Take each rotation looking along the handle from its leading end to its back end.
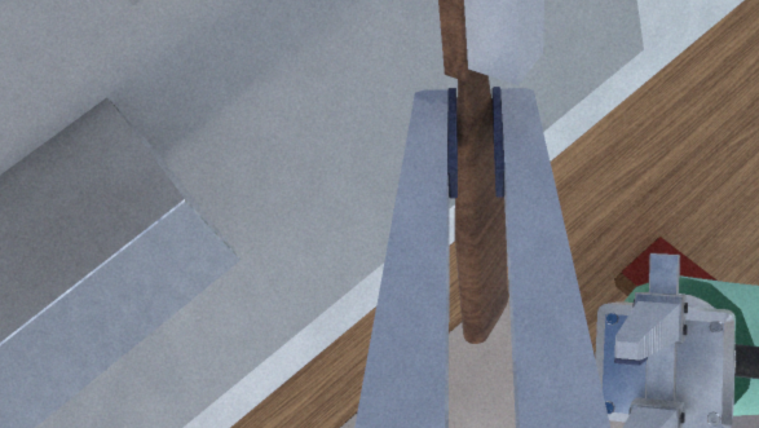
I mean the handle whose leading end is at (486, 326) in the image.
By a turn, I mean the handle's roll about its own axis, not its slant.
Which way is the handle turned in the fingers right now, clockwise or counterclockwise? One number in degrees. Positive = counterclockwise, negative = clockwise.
+30
